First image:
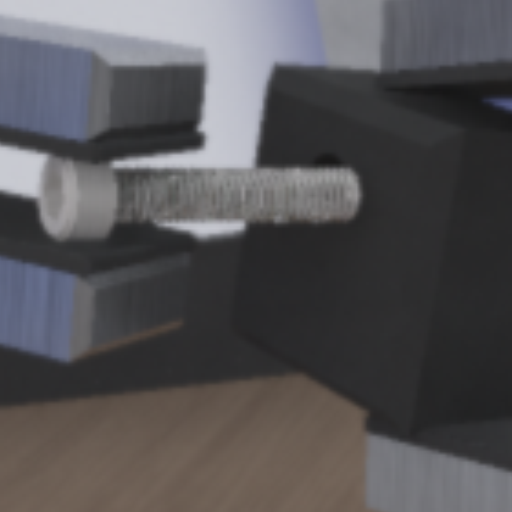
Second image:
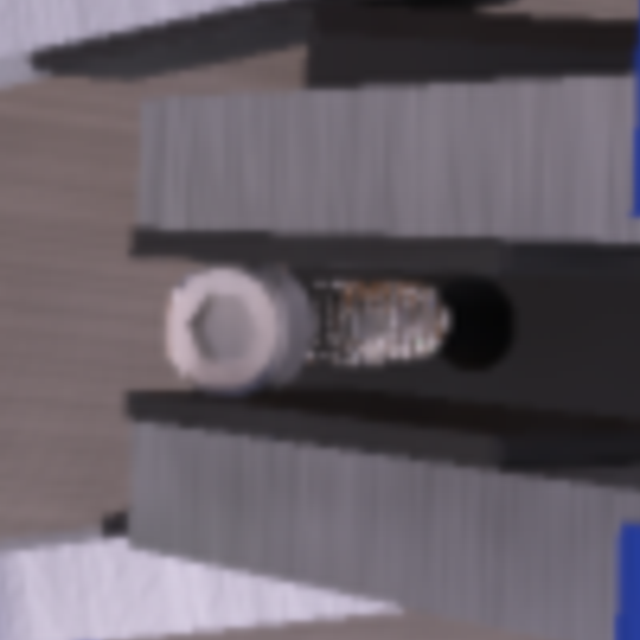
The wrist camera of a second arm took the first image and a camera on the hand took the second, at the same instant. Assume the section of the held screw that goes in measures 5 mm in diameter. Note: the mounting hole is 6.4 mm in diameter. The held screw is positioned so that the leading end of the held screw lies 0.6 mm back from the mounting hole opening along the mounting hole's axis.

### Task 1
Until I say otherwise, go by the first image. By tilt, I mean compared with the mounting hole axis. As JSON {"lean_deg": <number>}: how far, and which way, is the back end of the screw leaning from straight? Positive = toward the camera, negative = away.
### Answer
{"lean_deg": -6}
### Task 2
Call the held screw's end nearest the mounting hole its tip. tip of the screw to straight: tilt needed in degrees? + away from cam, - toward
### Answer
+6°
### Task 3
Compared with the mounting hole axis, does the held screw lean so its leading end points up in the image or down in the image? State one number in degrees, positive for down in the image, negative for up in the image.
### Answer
0
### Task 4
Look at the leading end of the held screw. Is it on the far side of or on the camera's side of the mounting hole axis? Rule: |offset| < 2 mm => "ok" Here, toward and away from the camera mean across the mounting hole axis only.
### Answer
Camera's side
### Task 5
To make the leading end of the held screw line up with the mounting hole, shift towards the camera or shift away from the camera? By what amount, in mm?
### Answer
Away, 4 mm
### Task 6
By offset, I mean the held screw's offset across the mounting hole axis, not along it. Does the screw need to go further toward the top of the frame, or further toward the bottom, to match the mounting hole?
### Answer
Further toward the top
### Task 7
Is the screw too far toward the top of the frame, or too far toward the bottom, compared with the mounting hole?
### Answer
Too far toward the bottom
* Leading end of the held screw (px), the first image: (348, 194)
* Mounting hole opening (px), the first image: (327, 185)
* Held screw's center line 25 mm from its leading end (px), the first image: (101, 195)
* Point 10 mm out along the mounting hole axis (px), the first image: (242, 185)
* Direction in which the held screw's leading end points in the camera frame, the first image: [0.79, -0.01, 0.61]
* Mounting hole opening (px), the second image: (472, 324)
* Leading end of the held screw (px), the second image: (412, 320)
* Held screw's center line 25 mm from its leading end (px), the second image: (254, 327)
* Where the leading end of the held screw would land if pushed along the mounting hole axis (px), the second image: (416, 320)
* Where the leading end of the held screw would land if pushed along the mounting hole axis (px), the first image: (353, 194)
